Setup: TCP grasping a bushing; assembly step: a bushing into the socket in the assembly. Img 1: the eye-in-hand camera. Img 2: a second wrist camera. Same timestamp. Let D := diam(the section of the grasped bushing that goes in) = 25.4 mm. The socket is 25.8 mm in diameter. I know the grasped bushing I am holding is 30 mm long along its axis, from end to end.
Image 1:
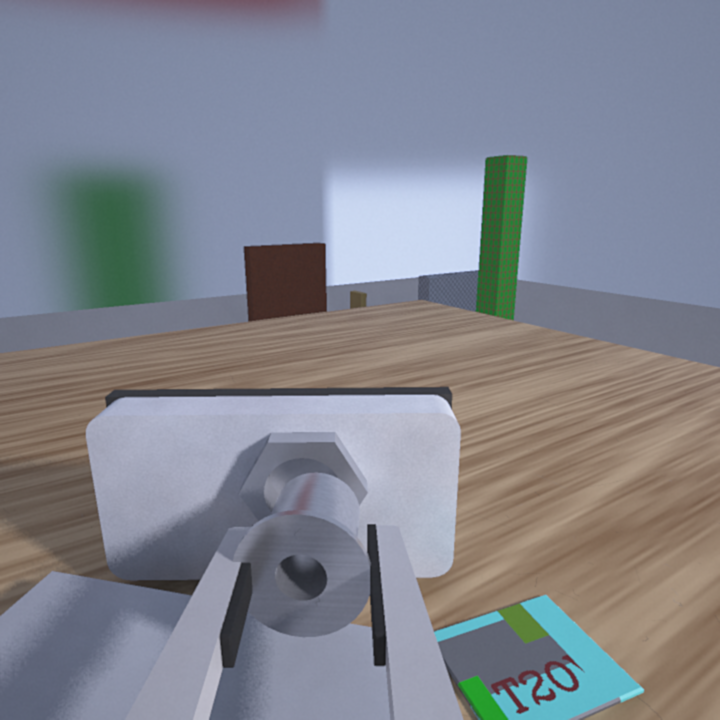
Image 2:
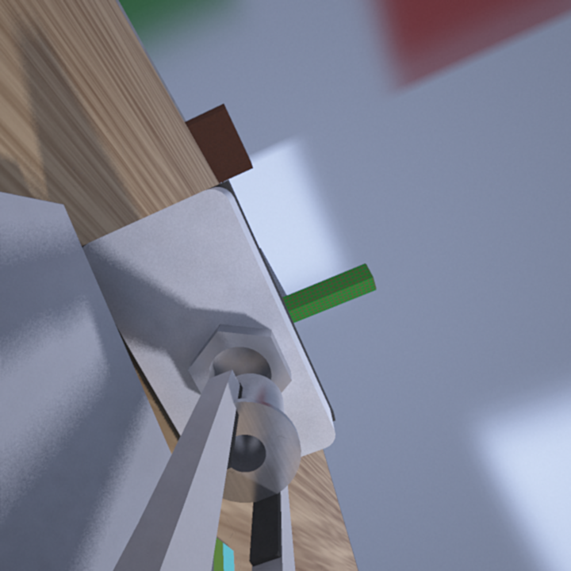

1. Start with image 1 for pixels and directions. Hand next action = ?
Swing the bushing's rear end 5° right and 2° away from the camera, pivoting on its leading end. Shift the bushing 5.2 mm left and 3.8 mm away from the camera. Then slide it straight in.
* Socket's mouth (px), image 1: (303, 493)
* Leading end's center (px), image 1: (317, 511)
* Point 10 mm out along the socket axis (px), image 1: (300, 510)
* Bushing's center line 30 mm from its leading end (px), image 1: (301, 577)
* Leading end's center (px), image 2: (250, 404)
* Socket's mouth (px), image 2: (240, 375)
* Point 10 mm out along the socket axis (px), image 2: (237, 388)
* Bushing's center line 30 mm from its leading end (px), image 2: (245, 453)
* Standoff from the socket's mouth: 15.1 mm
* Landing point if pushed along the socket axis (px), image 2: (252, 384)
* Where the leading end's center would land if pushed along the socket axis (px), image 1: (320, 485)

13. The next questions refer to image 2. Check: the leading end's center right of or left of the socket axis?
Right

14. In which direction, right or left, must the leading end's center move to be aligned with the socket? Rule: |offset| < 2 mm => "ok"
Left

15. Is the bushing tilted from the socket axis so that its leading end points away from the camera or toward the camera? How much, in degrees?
Away, 5°
